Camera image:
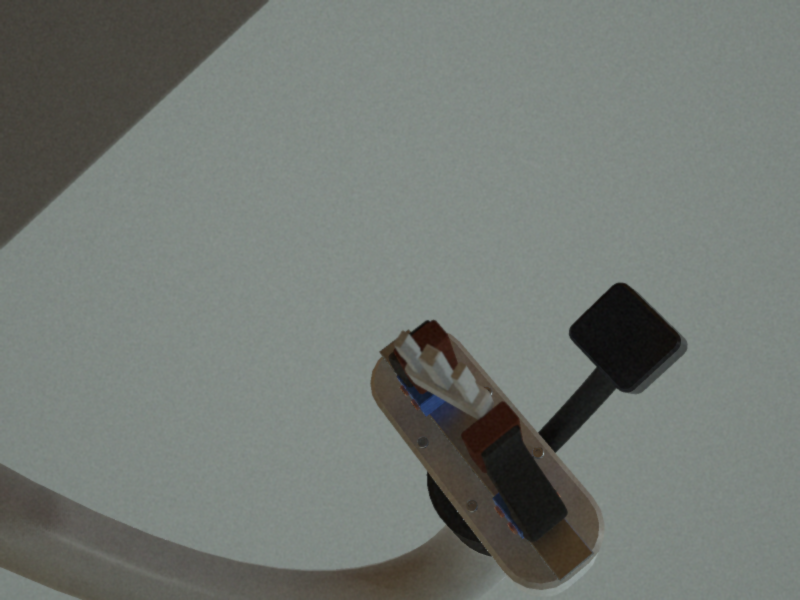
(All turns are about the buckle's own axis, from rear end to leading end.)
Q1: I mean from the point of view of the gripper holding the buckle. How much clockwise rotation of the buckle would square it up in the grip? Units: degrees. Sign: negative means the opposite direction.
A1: -20.3
